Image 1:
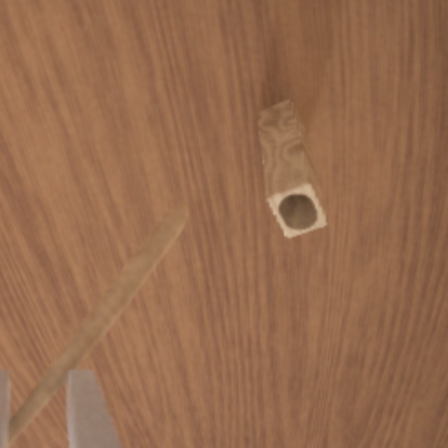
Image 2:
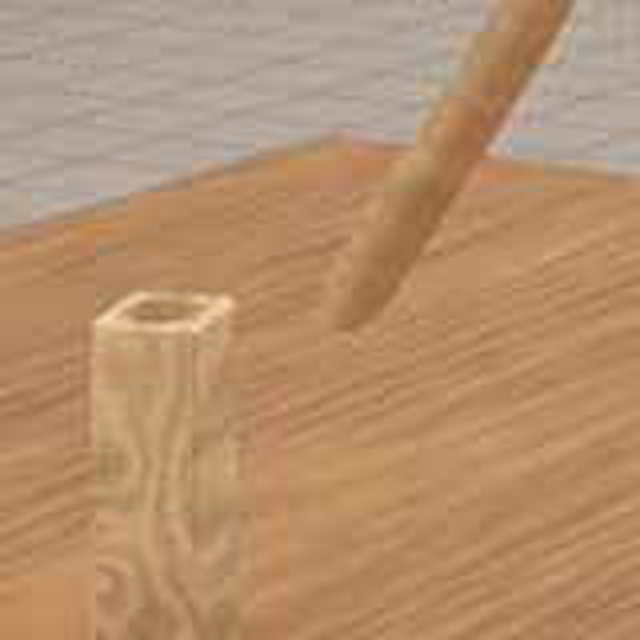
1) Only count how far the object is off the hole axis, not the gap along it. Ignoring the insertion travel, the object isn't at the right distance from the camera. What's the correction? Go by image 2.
Move it farther from the camera.
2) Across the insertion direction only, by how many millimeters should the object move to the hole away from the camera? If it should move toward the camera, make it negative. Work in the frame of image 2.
+23.1 mm
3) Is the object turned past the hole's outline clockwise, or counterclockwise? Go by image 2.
clockwise
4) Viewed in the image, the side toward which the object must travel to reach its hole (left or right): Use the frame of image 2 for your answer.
Left
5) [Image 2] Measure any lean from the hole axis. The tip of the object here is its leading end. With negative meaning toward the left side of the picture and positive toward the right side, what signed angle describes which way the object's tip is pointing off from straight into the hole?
-30°
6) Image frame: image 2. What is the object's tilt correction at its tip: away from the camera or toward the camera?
The tip needs 12° toward the camera.
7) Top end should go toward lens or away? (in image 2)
away
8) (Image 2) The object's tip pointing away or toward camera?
away
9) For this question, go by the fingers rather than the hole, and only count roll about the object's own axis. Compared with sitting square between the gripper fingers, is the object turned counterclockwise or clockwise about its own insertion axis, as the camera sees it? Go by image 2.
Counterclockwise
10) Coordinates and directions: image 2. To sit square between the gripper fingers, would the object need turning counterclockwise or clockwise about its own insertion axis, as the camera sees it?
Clockwise
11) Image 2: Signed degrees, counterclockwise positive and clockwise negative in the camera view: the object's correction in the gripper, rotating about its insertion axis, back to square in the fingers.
-11°
